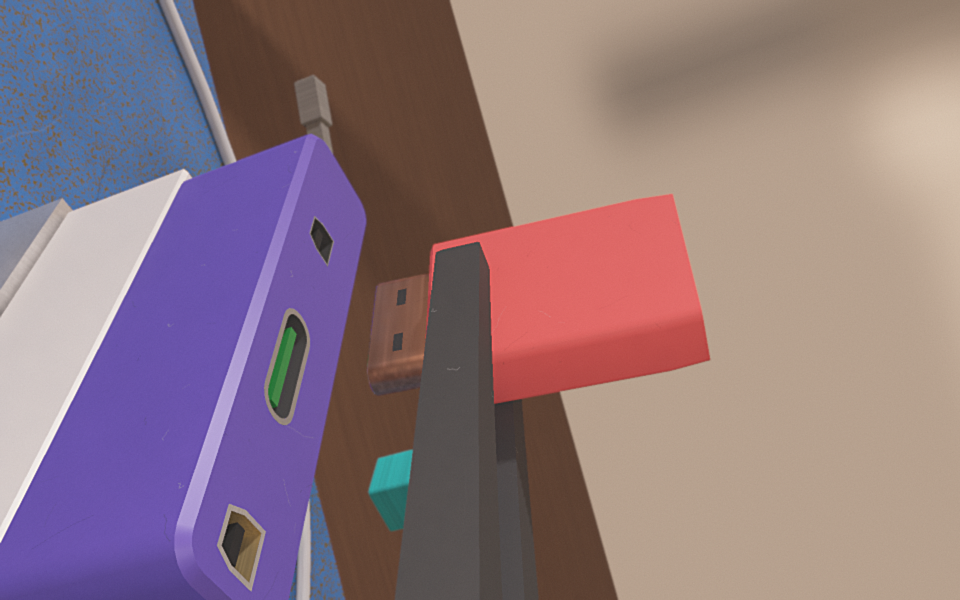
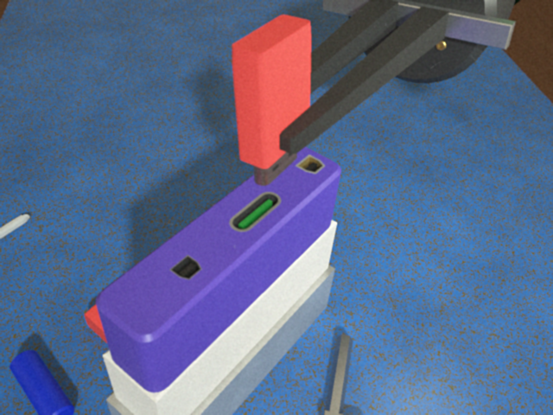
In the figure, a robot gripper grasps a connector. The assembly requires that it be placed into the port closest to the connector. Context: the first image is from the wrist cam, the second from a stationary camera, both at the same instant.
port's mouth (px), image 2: (255, 211)
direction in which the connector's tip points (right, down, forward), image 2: [0.02, 0.76, 0.65]

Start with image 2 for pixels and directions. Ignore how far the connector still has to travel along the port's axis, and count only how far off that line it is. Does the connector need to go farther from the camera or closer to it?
Closer to the camera, by 2 mm.

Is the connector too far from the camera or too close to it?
Too far from the camera, by 2 mm.
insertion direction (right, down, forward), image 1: [-0.92, 0.28, 0.26]
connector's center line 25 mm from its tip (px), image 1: (521, 308)

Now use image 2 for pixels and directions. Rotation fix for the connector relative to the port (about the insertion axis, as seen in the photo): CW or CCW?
CW

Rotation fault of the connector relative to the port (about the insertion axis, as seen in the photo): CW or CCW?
CCW

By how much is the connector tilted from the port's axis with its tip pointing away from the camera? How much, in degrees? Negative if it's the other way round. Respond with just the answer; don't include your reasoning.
-4

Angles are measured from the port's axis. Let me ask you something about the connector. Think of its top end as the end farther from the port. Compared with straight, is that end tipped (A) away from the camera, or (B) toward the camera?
A
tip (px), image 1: (378, 337)

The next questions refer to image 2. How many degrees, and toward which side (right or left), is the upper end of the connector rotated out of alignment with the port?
5° to the left

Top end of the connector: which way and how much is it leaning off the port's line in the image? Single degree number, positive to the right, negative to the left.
-5°
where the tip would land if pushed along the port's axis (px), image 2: (273, 208)
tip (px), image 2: (276, 168)
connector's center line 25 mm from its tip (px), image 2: (274, 110)
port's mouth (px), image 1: (288, 364)
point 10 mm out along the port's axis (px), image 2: (256, 192)
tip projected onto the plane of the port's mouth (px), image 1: (270, 370)
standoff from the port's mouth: 21 mm
